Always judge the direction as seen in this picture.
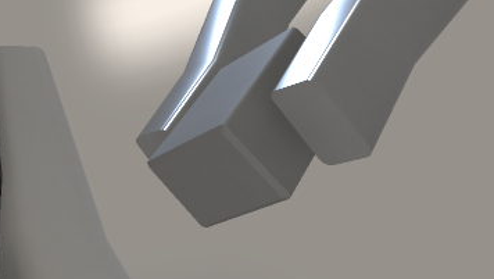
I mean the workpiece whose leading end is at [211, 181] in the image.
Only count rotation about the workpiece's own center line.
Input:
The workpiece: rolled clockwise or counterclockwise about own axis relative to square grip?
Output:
Counterclockwise
